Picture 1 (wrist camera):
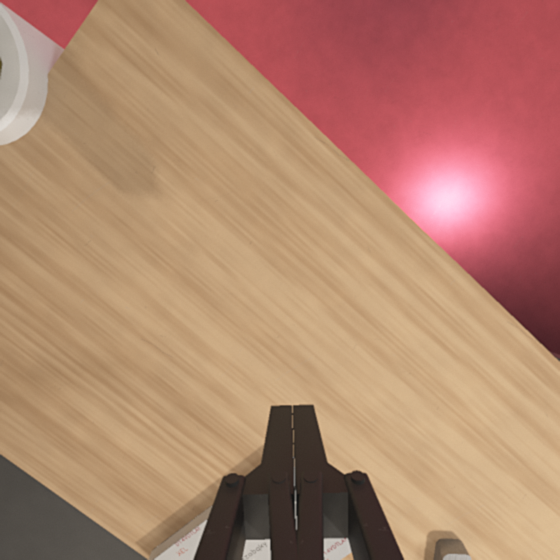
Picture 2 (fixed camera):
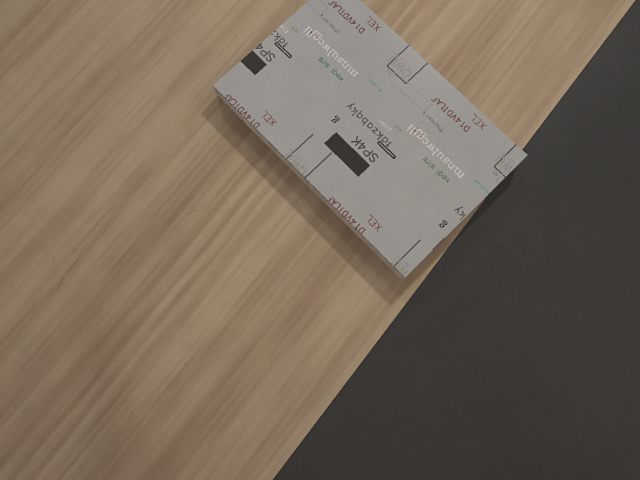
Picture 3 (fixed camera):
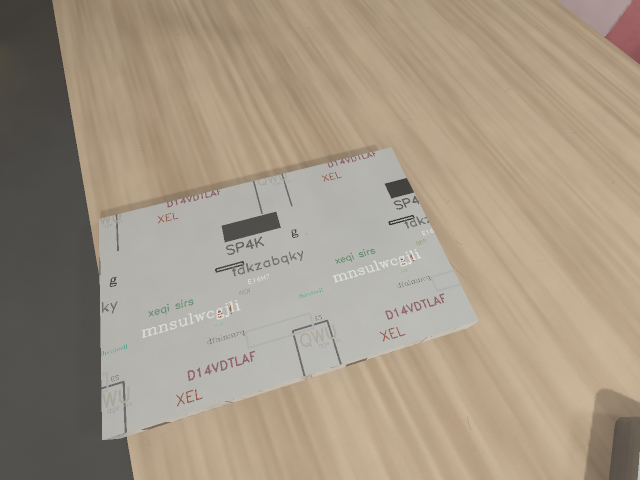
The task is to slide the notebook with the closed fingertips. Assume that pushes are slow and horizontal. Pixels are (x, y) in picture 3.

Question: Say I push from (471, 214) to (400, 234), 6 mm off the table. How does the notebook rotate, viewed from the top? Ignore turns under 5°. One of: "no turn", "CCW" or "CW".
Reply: no turn
